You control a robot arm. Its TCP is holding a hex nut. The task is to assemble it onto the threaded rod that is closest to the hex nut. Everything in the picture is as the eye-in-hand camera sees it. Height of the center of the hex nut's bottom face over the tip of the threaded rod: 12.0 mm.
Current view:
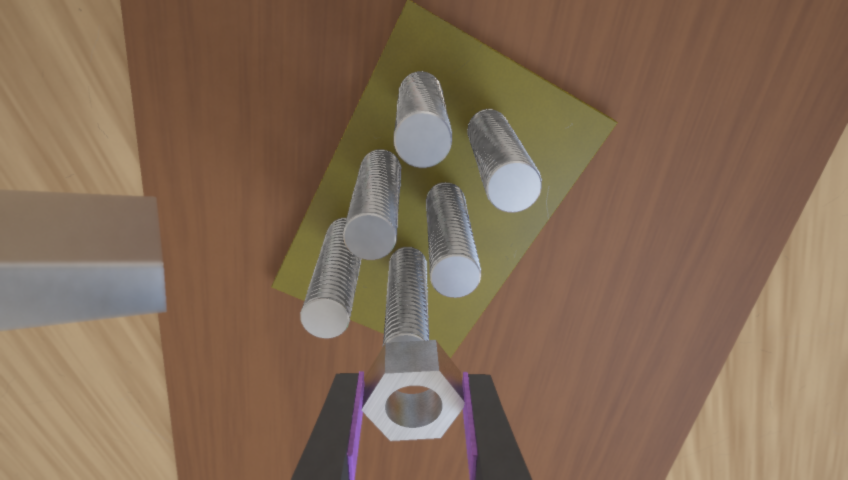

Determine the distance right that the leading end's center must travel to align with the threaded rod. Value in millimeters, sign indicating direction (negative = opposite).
-2.2
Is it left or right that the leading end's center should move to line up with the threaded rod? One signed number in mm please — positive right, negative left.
-2.2
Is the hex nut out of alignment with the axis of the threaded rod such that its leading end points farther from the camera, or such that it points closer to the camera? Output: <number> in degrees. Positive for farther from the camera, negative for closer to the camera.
0.0
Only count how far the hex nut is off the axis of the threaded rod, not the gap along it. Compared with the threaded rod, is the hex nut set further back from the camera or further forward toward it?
Further forward
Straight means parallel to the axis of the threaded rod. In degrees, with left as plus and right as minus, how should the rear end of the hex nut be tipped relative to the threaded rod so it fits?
+1.7°
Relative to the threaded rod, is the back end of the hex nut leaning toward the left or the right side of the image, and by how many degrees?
Toward the right side, 1.7 degrees
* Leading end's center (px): (412, 373)
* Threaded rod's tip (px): (405, 352)
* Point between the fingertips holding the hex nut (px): (413, 383)
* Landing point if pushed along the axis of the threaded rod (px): (412, 348)
